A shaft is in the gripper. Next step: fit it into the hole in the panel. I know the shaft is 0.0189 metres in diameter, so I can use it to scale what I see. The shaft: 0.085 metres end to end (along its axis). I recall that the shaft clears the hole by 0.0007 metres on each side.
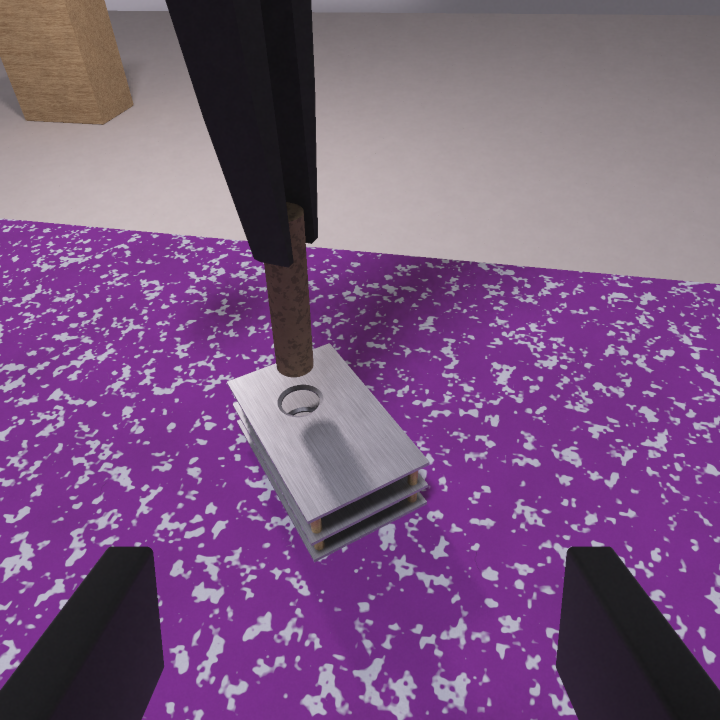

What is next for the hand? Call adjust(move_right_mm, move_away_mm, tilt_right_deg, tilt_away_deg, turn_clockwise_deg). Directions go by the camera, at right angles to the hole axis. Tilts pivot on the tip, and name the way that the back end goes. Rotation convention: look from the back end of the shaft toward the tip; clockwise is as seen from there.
adjust(0.1, -6.9, -2, 0, 0)

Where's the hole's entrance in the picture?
(300, 400)

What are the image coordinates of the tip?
(295, 364)

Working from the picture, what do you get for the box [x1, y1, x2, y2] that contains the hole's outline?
[281, 387, 319, 414]

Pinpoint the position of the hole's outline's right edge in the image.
(319, 397)

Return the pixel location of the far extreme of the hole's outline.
(298, 387)

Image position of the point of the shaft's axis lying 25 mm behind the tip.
(291, 326)

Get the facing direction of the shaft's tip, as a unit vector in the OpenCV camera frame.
[0.00, 0.75, 0.66]

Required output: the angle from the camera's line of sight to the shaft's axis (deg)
49

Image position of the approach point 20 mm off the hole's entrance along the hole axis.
(296, 372)

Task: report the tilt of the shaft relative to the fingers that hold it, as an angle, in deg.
4

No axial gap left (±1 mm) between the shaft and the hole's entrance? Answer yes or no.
No

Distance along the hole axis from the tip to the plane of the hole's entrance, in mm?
19.0 mm

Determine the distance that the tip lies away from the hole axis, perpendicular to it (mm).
6.9
